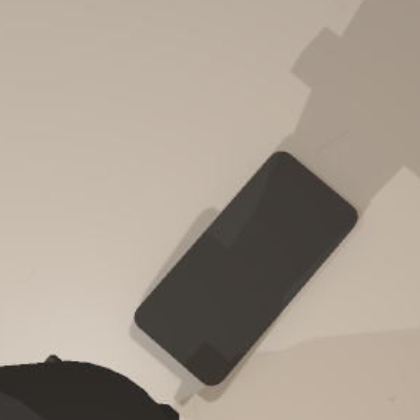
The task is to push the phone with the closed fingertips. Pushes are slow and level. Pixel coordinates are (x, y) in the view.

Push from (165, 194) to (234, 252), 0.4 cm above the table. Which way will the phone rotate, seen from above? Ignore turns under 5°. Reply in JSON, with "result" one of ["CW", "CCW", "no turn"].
{"result": "no turn"}
